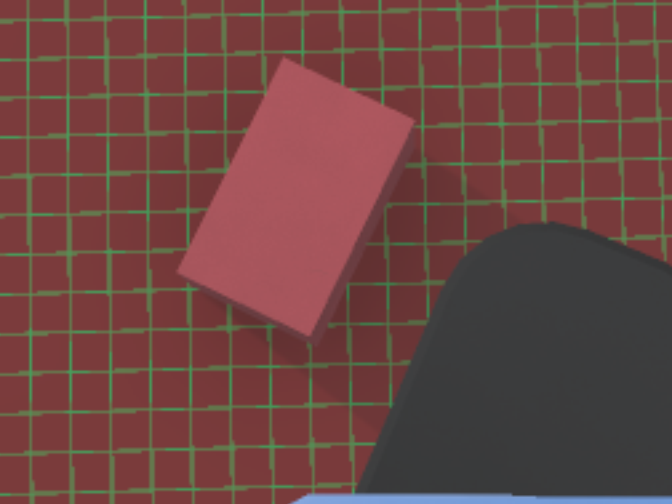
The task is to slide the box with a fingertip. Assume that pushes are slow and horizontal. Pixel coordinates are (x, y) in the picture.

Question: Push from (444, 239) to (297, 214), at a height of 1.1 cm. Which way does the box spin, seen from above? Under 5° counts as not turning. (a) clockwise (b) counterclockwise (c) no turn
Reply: c

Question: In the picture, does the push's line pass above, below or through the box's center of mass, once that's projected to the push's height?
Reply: Through it

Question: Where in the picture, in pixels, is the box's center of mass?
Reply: (300, 207)

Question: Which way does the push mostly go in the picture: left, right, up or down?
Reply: left
